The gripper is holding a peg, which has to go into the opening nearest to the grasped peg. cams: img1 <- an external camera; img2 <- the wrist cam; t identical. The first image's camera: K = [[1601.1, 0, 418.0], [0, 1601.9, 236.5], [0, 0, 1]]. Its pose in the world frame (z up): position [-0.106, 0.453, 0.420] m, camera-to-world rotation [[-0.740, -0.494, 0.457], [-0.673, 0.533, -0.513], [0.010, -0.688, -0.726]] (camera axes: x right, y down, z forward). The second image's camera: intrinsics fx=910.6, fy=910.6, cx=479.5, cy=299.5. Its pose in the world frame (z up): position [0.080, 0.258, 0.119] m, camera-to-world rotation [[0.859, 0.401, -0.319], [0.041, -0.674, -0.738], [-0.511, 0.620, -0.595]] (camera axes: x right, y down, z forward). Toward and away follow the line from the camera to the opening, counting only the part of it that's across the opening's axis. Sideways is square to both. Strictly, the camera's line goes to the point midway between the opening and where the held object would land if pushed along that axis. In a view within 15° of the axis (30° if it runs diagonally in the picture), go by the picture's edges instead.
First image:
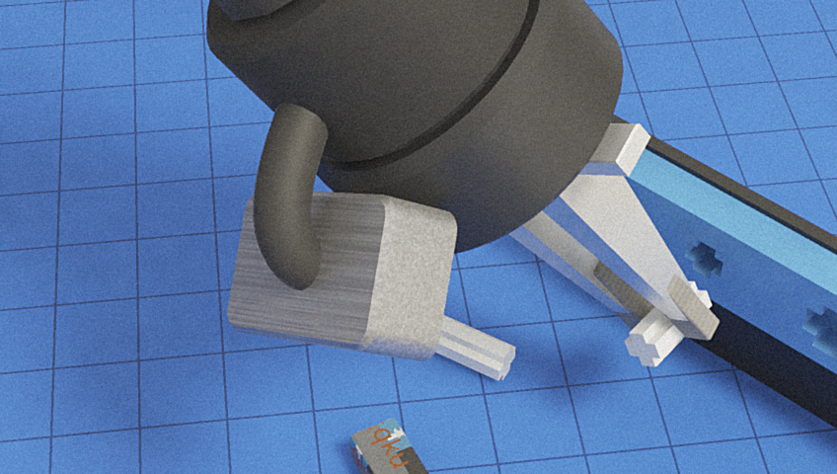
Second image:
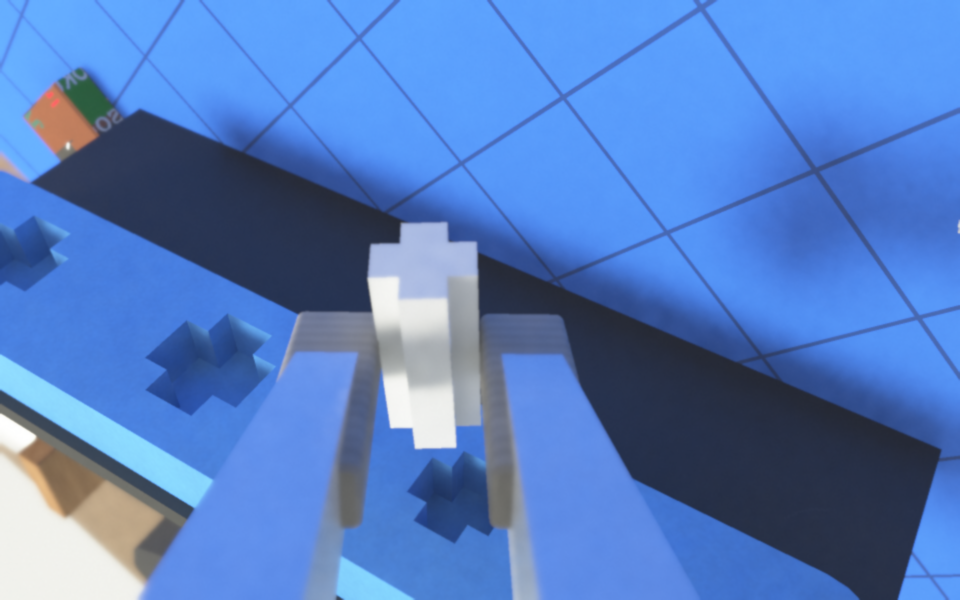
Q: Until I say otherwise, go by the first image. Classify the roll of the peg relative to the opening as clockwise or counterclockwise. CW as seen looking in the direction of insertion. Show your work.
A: Across its tip, its midline runs from [687, 281] to [699, 312]
Matched to the opening, that would run from [696, 284] to [690, 309]
So it's rolled about 32° counterclockwise
=> counterclockwise

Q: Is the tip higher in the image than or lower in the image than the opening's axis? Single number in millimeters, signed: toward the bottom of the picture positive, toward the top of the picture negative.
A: 5.8

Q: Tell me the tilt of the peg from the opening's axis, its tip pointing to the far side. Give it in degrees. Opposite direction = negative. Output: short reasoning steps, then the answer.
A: Tip at [693, 297]
20 mm back along its center line: [656, 335]
If it were straight, that would be at [655, 335]
The difference has a component of 1.3 px to the near side
At about 1.99 px/mm, that's 1.3 / 1.99 = 0.7 mm
Its rear end leans asin(0.7 / 20) = 2° that way, so its tip points to the far side
=> 2

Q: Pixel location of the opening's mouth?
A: [703, 259]

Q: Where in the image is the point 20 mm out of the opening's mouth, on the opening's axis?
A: [666, 296]

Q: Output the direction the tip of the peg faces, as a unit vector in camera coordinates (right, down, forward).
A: [0.64, -0.54, 0.55]

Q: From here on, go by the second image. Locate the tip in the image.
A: [436, 410]

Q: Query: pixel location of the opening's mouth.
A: [459, 495]

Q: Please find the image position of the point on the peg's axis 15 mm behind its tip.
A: [429, 334]

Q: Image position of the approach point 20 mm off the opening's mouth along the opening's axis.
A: [459, 406]

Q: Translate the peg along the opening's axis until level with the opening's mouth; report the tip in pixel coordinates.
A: [437, 464]

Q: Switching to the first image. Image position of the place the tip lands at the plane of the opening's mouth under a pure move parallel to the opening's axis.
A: [717, 273]
